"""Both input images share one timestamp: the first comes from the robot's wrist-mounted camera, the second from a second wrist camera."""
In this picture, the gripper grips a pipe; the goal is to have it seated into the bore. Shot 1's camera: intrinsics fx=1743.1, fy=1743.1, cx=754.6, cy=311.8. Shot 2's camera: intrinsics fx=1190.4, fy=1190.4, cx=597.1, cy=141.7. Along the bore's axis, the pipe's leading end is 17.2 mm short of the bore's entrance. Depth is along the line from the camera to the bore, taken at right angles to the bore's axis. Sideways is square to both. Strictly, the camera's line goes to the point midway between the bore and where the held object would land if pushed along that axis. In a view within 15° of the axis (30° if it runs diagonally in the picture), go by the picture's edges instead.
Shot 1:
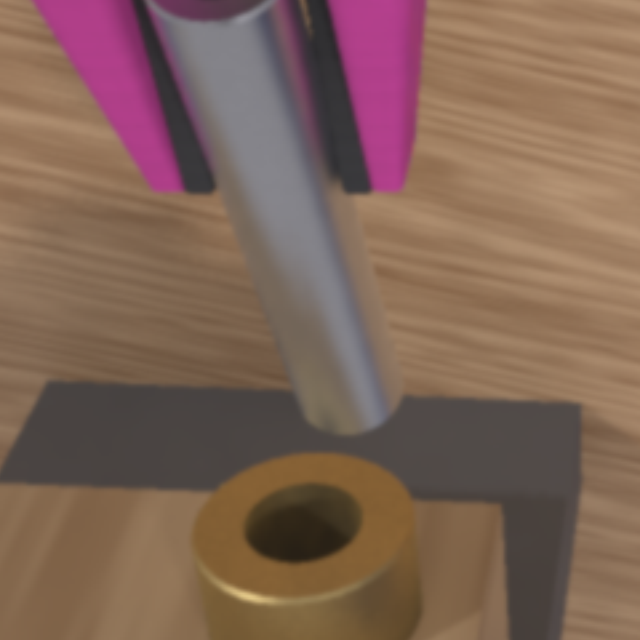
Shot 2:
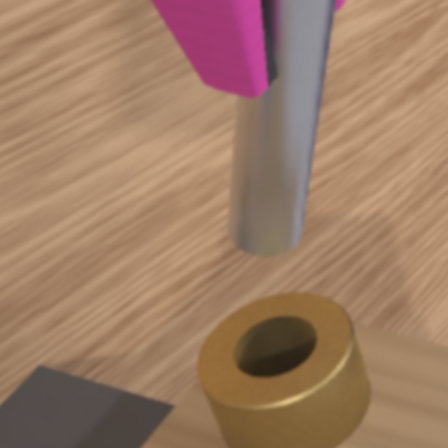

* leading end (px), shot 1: (350, 388)
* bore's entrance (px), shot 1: (303, 522)
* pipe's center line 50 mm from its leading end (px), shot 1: (239, 46)
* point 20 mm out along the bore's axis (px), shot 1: (281, 368)
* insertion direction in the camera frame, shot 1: [-0.05, 0.80, 0.59]
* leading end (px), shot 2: (265, 227)
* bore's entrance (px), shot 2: (275, 345)
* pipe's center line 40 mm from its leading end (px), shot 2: (289, 10)
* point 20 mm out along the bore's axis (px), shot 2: (239, 242)
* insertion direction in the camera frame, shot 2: [0.08, 0.79, 0.61]
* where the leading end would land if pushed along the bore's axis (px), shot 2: (294, 314)
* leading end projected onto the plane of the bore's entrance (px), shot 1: (365, 518)

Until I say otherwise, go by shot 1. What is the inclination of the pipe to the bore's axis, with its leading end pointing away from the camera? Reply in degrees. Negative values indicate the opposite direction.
20

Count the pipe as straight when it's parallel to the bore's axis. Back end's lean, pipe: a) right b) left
b
